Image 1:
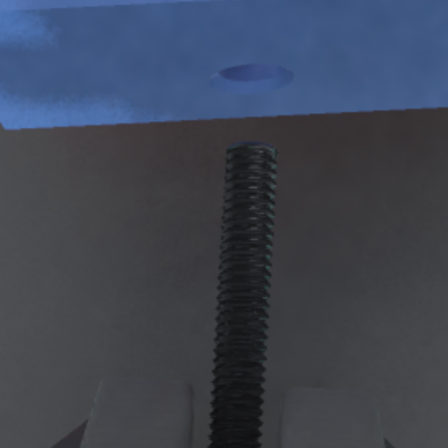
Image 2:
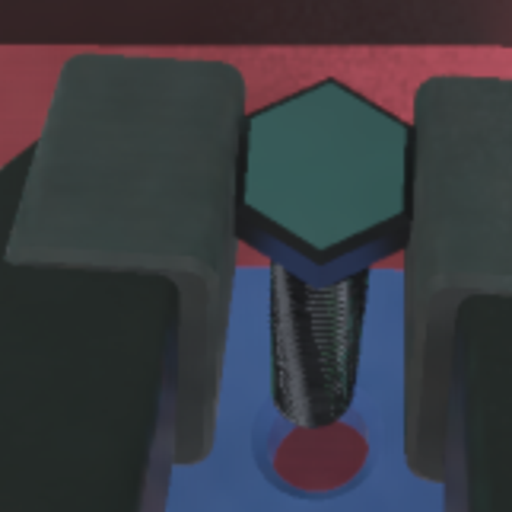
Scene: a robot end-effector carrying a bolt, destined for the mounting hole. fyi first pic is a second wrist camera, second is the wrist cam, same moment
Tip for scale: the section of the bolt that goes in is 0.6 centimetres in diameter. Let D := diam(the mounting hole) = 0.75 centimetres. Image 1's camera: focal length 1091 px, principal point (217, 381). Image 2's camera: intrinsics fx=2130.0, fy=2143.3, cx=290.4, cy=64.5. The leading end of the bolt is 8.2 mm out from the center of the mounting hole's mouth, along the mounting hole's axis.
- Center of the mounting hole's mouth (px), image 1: (251, 79)
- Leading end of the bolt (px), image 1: (252, 150)
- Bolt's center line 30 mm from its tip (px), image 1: (236, 411)
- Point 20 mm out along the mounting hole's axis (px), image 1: (260, 253)
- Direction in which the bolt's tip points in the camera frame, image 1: [0.06, -0.98, 0.19]
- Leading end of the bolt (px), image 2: (312, 388)
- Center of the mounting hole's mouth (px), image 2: (317, 436)
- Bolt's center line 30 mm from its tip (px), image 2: (321, 232)
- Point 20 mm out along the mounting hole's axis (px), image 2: (291, 313)
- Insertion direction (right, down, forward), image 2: [0.09, 0.54, 0.84]
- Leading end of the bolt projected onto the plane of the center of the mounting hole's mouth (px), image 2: (322, 435)
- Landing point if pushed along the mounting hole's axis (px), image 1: (248, 79)

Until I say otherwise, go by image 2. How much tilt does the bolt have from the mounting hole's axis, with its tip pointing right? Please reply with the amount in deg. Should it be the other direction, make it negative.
-4

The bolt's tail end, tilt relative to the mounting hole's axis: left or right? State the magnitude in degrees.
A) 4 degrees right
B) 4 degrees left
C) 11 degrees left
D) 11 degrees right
A

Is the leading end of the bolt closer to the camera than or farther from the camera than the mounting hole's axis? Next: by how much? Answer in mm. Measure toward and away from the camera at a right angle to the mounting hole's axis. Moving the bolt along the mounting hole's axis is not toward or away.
0.0 mm

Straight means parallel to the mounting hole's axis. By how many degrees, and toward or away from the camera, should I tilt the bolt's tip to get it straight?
8 degrees, toward the camera.

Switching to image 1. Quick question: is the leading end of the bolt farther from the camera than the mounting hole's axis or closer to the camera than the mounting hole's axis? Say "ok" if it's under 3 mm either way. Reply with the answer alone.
ok
